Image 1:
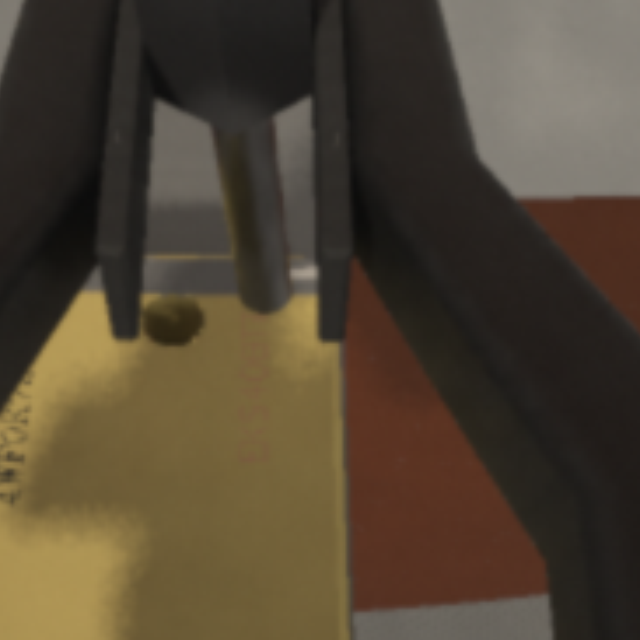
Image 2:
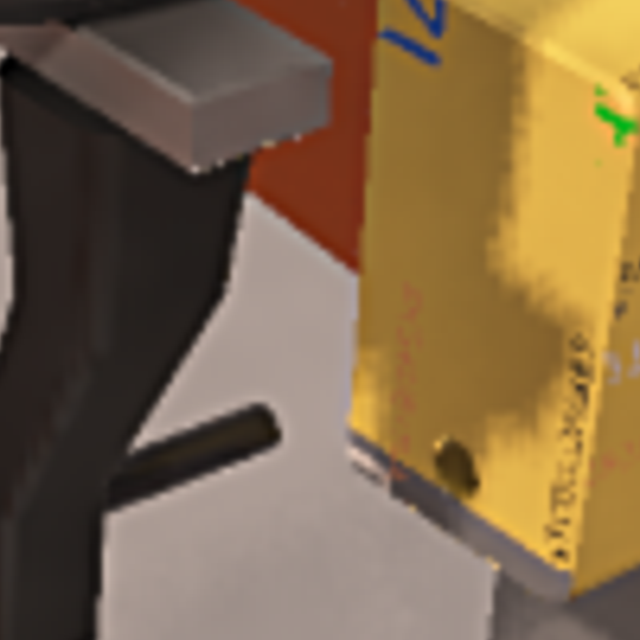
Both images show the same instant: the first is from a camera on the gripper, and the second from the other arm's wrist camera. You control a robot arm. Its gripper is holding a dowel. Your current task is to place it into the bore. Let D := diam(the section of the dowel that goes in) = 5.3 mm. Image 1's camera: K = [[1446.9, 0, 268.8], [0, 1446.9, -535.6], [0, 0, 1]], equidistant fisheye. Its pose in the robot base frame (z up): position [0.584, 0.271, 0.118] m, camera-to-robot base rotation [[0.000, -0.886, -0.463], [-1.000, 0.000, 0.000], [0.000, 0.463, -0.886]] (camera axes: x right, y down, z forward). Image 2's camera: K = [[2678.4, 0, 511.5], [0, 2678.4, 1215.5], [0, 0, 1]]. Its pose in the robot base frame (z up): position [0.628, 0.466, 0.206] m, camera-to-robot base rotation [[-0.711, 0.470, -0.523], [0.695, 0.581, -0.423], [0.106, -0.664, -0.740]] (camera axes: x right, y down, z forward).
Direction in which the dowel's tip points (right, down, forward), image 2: [0.66, -0.45, 0.60]
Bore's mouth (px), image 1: [172, 319]
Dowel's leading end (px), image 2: [263, 426]

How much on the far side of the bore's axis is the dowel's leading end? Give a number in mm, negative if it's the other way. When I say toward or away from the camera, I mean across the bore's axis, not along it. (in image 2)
3

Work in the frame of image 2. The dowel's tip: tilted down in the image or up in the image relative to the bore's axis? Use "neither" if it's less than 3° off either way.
neither
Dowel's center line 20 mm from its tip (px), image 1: [252, 197]

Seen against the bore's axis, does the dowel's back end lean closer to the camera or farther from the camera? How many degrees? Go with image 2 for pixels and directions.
5° closer

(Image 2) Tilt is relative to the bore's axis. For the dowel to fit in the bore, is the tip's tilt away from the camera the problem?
Yes
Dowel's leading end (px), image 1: [265, 291]
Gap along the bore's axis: 20 mm
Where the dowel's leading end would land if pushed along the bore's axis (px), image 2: [397, 370]
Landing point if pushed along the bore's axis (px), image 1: [265, 376]
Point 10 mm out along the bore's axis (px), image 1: [167, 276]
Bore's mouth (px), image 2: [455, 471]
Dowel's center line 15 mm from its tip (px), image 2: [162, 465]
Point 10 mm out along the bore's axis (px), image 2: [391, 499]
